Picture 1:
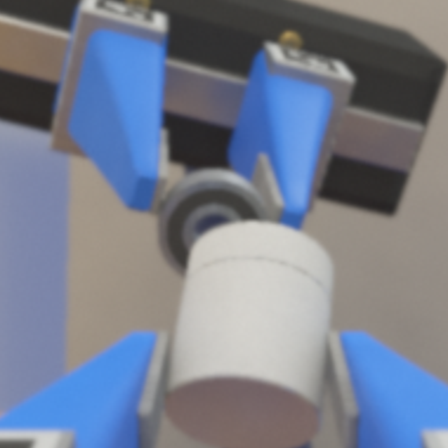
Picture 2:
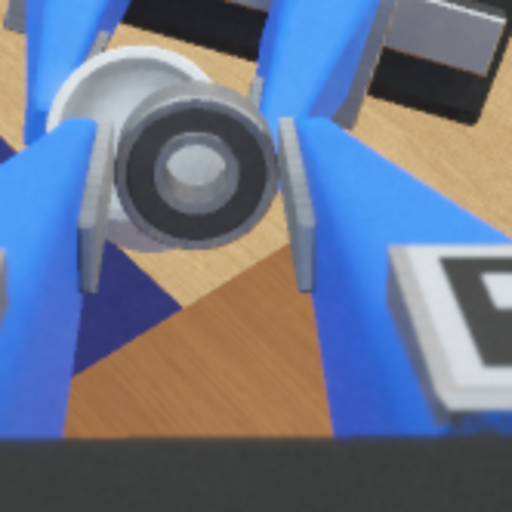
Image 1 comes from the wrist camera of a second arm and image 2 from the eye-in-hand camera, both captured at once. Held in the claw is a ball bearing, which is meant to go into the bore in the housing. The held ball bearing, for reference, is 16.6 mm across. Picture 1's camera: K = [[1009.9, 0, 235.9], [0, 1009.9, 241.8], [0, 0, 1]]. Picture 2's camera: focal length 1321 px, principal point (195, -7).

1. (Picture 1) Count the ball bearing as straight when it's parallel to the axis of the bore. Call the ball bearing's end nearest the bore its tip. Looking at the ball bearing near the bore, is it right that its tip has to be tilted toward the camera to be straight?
No
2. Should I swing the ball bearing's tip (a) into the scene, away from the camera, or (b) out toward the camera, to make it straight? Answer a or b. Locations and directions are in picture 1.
a
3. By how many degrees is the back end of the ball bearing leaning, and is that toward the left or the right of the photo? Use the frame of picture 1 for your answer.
7°, toward the left.
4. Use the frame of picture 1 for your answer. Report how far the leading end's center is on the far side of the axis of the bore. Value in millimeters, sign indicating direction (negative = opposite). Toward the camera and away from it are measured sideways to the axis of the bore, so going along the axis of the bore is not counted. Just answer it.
3
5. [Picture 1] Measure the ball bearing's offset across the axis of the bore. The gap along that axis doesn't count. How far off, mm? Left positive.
7 mm
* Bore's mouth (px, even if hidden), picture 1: (261, 265)
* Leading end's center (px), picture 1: (213, 233)
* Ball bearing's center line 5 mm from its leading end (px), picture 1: (212, 221)
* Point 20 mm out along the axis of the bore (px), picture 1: (274, 161)
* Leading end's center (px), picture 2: (196, 156)
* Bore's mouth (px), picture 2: (136, 133)
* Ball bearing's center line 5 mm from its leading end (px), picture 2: (196, 174)
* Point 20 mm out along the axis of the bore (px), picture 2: (118, 88)
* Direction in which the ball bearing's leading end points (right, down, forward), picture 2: [0.00, -0.24, 0.97]
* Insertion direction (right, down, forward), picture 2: [0.04, 0.31, 0.95]
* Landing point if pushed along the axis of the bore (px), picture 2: (198, 168)
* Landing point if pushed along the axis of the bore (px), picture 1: (207, 269)
